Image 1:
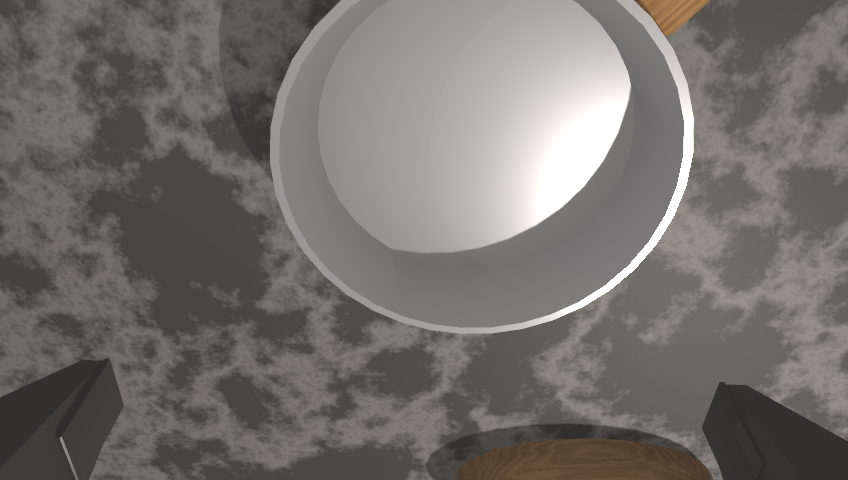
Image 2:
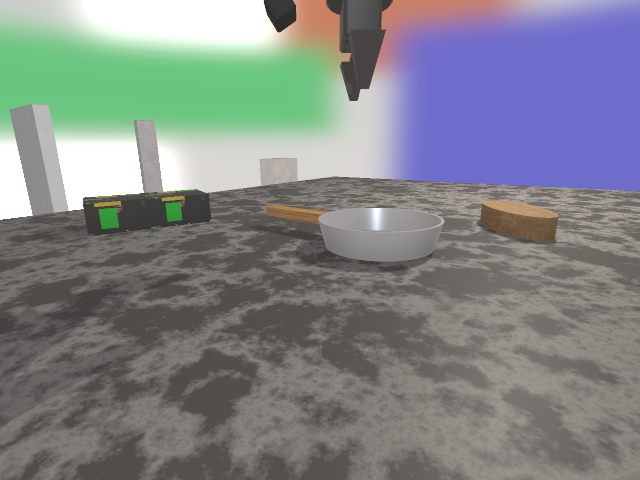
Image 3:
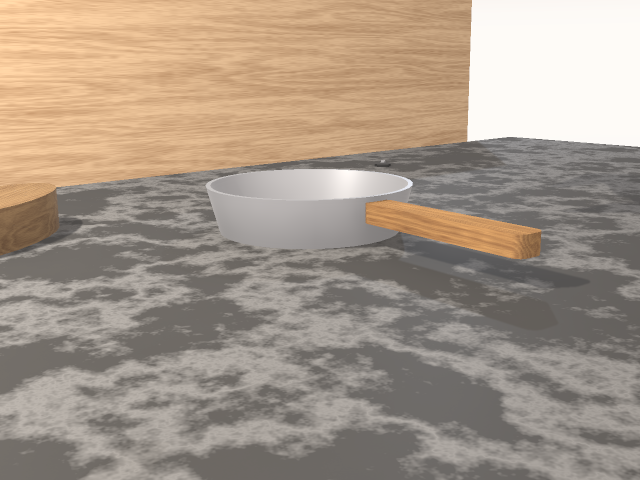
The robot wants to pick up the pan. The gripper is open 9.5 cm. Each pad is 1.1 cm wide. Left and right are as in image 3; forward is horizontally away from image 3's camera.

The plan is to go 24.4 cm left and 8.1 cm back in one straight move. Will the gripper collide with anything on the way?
No
